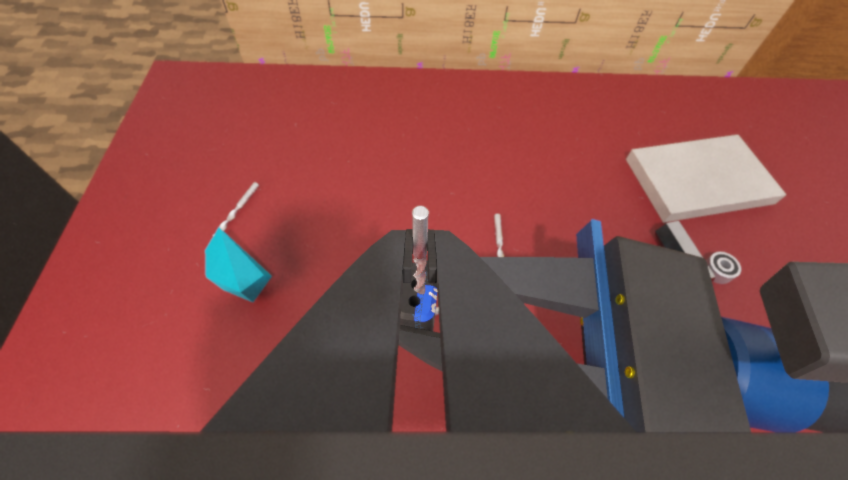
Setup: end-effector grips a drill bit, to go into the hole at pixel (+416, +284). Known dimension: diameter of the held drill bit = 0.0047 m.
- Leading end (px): (419, 290)
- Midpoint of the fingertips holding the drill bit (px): (420, 235)
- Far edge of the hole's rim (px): (416, 279)
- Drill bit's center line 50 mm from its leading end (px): (420, 220)
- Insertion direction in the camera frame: [-0.01, 0.52, 0.85]
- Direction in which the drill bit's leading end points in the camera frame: [-0.01, 0.52, 0.85]
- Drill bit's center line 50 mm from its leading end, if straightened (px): (420, 220)
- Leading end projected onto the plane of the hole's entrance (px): (419, 300)
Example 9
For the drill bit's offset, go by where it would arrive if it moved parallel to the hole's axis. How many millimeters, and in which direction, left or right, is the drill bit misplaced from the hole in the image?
1.2 mm, right
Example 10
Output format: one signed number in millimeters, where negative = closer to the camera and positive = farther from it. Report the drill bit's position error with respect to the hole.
-7.3
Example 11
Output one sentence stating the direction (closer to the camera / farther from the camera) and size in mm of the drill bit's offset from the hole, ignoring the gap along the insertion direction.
The drill bit is 7.3 mm closer to the camera.
